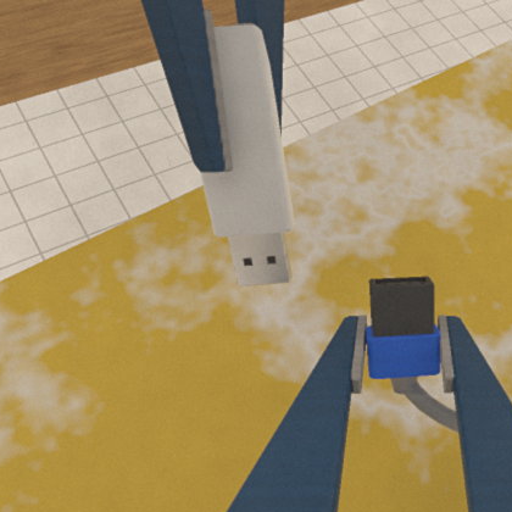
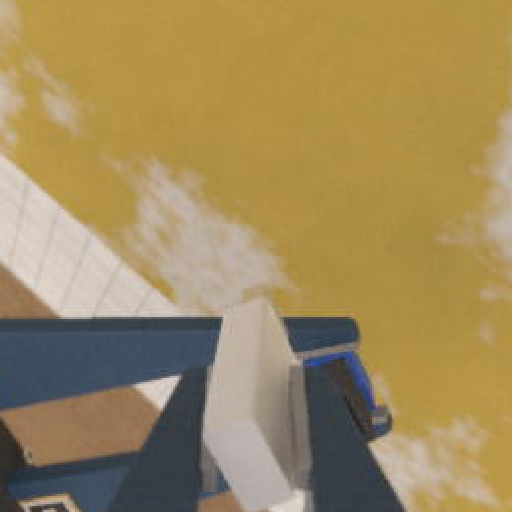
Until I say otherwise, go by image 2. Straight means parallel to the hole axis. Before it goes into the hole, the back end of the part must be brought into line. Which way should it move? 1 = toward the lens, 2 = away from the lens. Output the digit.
2

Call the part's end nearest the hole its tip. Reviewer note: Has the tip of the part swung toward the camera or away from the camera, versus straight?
The tip has swung 2° away from the camera.

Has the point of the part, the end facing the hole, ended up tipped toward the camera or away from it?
Away from it

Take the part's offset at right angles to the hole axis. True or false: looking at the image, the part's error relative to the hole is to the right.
False

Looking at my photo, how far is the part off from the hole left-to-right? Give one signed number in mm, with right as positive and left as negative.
-14 mm

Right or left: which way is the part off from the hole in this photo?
It's off to the left.

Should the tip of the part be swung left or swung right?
It should be swung left.

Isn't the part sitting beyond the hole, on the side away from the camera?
No

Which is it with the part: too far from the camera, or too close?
Too close to the camera, 29 mm.

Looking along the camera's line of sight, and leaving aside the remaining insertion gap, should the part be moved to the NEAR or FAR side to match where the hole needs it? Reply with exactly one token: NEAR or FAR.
FAR

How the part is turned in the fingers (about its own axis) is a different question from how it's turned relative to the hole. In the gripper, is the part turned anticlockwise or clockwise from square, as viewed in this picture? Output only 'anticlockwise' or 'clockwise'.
anticlockwise

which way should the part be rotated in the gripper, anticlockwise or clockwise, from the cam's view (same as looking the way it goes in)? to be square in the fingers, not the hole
clockwise

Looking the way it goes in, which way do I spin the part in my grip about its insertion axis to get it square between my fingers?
Clockwise
